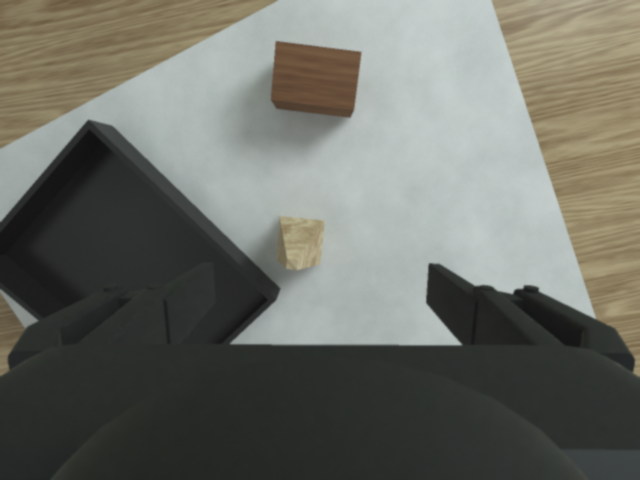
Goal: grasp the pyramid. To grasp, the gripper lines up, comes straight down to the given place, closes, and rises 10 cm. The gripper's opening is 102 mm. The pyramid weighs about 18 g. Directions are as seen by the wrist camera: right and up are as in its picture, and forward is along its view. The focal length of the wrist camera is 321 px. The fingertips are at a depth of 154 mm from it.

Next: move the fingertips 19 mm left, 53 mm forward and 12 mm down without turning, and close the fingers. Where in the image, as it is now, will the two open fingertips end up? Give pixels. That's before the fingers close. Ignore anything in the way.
(211, 290) and (369, 291)

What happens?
The fingers miss it, and close on air.

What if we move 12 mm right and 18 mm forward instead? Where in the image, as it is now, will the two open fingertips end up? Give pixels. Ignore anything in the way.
(247, 278) and (437, 279)

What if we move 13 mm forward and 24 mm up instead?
(222, 233) and (418, 233)

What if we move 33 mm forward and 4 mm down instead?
(233, 282) and (408, 282)
